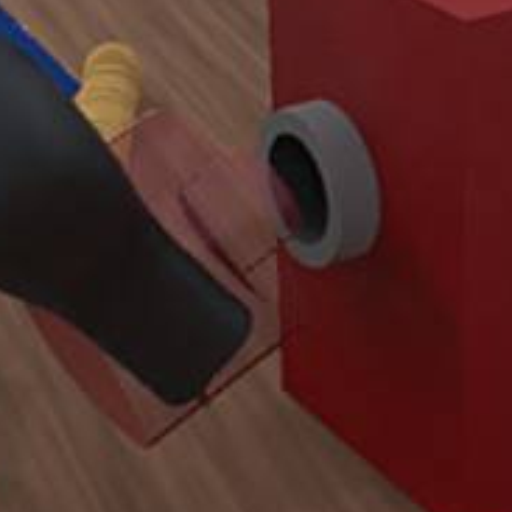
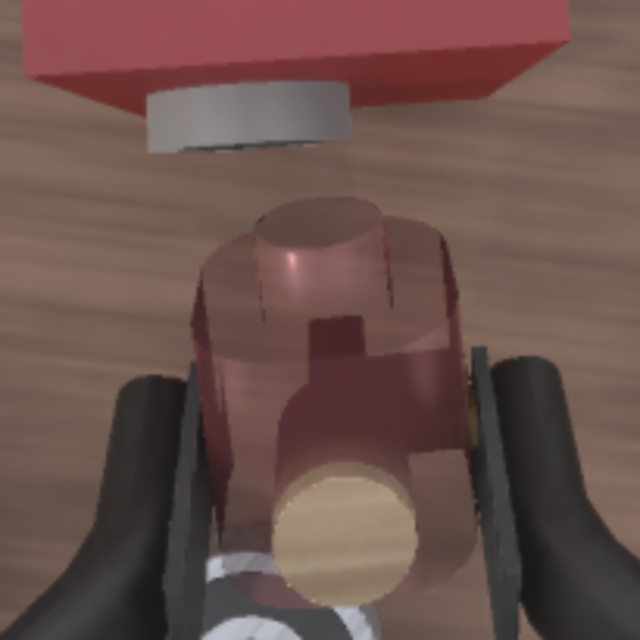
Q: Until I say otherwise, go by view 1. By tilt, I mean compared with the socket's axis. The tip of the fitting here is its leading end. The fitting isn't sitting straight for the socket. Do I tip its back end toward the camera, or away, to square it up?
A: Toward
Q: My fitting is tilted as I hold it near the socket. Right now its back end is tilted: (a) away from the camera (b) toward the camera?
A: a
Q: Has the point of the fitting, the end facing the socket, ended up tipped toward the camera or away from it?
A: Toward the camera
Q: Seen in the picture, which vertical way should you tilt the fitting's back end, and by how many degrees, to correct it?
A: Up, 20°
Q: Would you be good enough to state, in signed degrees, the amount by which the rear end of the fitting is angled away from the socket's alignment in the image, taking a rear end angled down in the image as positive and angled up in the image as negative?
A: +20°
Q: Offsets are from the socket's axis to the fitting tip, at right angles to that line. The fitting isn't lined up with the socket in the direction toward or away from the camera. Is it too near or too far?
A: Too near
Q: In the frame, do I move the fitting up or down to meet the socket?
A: down
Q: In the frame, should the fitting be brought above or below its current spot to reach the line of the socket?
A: Below
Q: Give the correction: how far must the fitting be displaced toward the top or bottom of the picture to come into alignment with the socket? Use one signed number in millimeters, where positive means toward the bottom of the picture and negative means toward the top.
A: +1 mm
